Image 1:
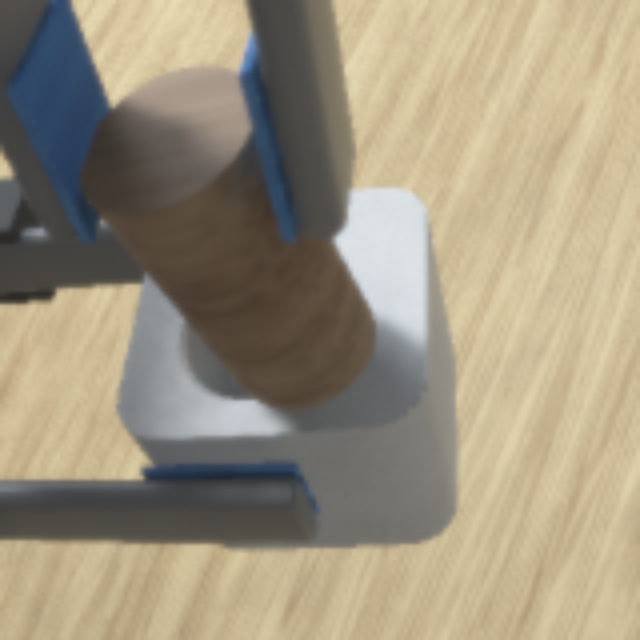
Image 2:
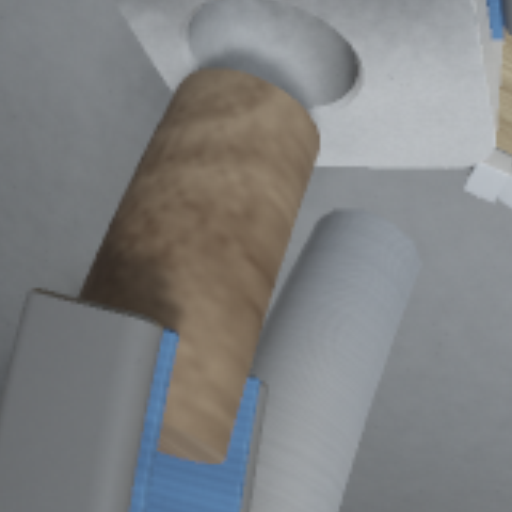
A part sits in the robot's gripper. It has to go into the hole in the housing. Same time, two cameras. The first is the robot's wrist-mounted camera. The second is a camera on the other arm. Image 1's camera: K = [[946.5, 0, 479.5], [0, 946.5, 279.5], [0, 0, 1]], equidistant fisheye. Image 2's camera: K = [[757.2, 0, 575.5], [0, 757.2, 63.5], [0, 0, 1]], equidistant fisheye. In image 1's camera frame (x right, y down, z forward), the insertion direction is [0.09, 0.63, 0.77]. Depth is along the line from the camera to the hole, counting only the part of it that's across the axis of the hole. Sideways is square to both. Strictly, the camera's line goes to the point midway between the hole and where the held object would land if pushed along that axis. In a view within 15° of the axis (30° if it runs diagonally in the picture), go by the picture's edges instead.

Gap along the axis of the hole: 0.0040 m
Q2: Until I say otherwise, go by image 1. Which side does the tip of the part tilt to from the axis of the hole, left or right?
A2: Right
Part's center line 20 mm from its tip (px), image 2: (198, 240)
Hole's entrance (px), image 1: (256, 331)
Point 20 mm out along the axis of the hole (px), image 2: (233, 192)
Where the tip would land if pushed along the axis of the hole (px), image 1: (309, 357)
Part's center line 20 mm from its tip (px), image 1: (251, 266)
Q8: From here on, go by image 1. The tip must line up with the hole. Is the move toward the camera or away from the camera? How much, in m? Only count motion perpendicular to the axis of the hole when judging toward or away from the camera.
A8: 0.0091 m away
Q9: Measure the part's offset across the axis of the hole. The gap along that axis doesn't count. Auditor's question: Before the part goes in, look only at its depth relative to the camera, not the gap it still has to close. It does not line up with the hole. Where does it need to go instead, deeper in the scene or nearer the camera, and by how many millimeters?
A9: Deeper in the scene, 9.1 mm
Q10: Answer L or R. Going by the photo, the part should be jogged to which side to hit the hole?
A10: L
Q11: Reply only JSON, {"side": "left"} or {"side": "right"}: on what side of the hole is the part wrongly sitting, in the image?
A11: {"side": "right"}
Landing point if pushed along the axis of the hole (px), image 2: (253, 101)
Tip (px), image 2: (246, 124)
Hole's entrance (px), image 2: (269, 62)
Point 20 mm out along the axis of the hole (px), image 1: (219, 248)
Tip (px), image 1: (303, 342)
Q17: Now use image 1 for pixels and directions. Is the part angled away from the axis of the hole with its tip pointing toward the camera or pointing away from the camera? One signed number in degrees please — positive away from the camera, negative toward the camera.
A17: 1
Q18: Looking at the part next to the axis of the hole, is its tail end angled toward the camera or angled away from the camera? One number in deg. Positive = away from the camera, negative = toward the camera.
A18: -1
